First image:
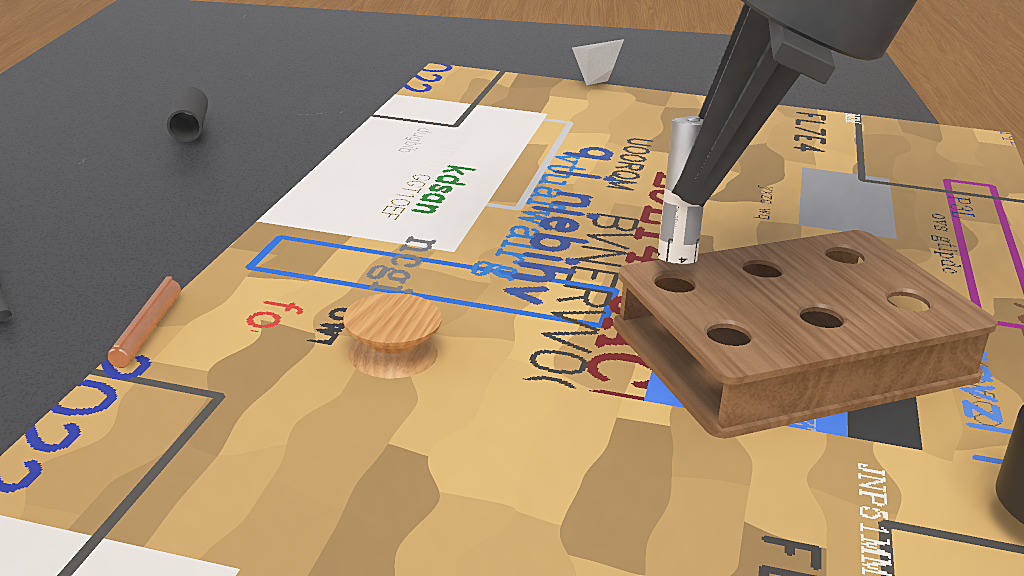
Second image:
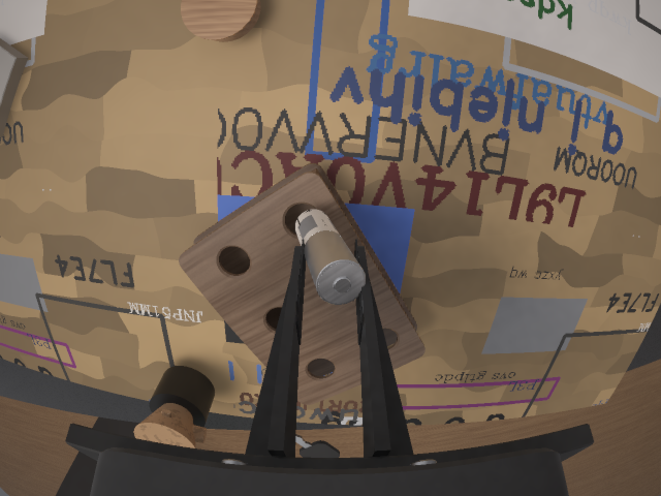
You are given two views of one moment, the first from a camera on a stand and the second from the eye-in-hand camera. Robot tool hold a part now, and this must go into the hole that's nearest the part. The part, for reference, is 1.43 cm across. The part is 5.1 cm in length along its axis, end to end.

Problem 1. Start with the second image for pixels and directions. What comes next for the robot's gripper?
Tilt the part's tail end 11.5 degrees to the left and 3.0 degrees away from the viewer, pivoting on its tip. Move the part 4.7 mm to the left and 1.1 mm away from the viewer. Then push it straight in.
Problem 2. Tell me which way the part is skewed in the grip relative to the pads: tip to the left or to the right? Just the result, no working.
Left
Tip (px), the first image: (677, 258)
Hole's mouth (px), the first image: (675, 281)
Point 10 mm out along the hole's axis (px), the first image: (678, 256)
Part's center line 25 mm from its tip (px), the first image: (684, 191)
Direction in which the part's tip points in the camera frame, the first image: [-0.06, 0.95, 0.30]
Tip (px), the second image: (312, 225)
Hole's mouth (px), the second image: (302, 221)
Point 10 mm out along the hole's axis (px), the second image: (300, 229)
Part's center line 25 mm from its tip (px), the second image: (324, 249)
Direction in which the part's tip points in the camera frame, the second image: [-0.20, -0.38, 0.90]
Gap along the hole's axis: 6.5 mm
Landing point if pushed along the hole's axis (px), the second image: (313, 220)
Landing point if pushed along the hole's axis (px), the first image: (675, 274)
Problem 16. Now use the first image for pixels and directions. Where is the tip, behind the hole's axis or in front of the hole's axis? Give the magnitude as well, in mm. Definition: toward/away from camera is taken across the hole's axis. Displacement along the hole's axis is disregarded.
Behind, 4.8 mm
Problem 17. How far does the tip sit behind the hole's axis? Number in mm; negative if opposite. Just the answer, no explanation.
+4.8
